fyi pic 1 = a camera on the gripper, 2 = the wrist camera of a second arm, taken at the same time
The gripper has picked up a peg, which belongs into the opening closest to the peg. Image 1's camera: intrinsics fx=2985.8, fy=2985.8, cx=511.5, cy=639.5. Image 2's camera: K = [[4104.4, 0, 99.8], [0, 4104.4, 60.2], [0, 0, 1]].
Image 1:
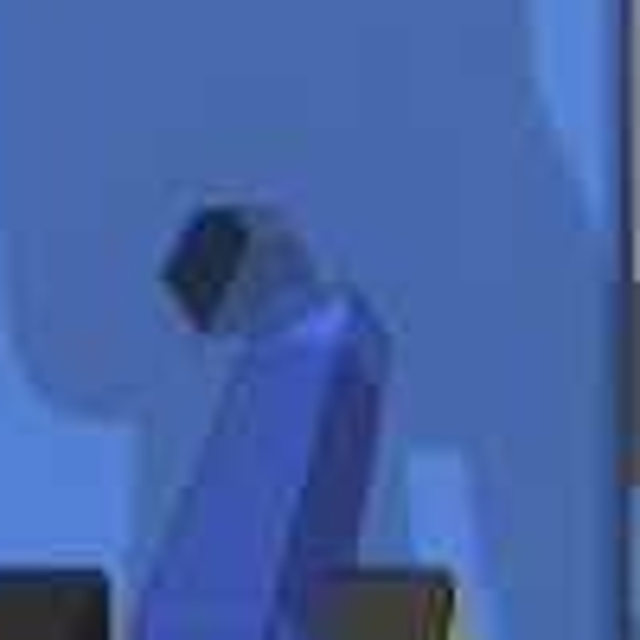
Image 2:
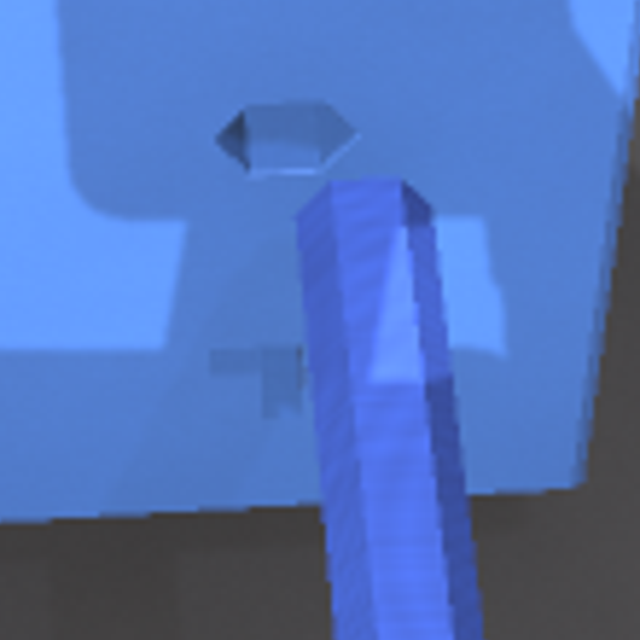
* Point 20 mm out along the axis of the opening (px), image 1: (211, 338)
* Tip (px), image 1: (317, 349)
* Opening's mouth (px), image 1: (239, 276)
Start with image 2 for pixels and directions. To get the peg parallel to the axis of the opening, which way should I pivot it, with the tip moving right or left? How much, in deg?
0°
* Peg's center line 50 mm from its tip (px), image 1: (262, 539)
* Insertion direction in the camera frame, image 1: [0.00, -0.32, 0.95]
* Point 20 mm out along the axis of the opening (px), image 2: (305, 359)
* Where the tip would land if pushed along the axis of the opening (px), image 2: (359, 165)
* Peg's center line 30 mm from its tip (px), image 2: (399, 546)
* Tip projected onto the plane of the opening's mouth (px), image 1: (321, 336)
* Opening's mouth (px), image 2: (285, 139)
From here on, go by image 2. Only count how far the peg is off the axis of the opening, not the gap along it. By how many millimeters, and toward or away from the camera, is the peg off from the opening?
4.9 mm away from the camera.
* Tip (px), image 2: (363, 211)
